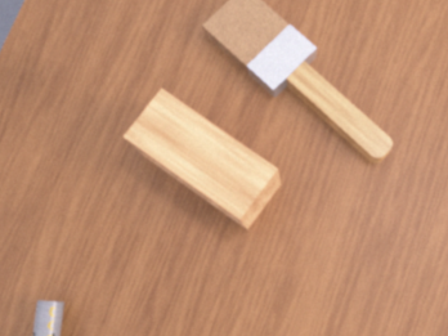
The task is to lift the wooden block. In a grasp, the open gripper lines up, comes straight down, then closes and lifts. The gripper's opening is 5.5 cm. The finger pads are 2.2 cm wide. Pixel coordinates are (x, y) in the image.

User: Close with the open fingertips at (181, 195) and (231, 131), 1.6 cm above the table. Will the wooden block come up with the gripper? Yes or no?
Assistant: Yes
